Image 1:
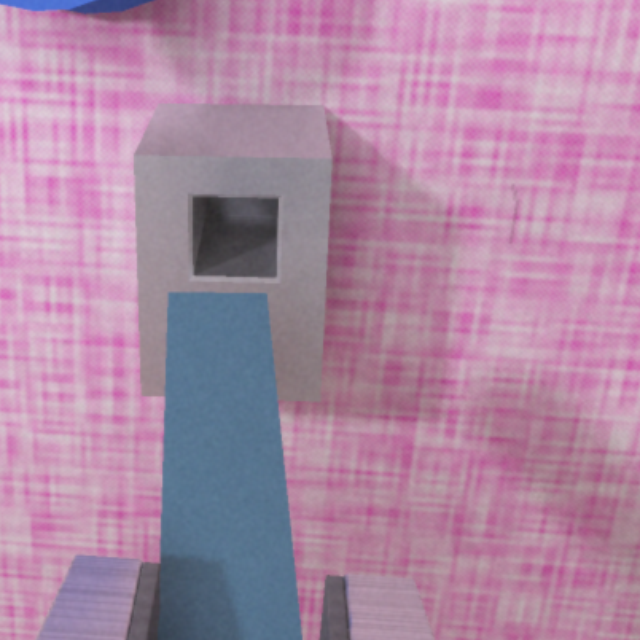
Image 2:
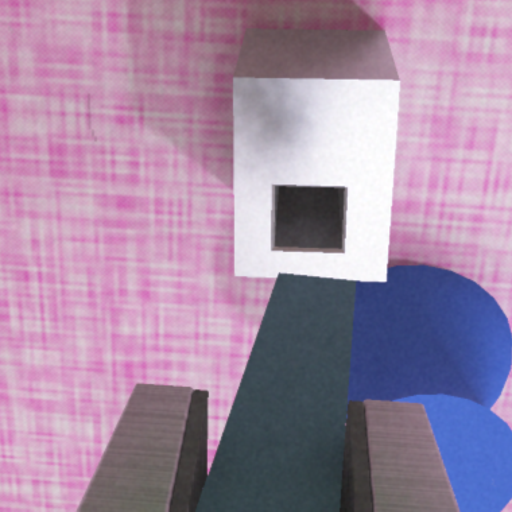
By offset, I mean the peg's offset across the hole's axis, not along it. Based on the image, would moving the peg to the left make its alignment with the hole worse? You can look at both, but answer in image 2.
No

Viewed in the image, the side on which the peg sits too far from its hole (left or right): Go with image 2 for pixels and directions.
Right

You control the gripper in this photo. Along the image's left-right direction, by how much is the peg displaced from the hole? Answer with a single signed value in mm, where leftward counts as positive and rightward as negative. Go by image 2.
-1 mm

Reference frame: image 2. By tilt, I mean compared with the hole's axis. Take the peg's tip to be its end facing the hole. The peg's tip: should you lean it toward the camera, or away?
toward

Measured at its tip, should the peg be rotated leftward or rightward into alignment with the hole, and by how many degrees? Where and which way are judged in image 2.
Leftward, 4°
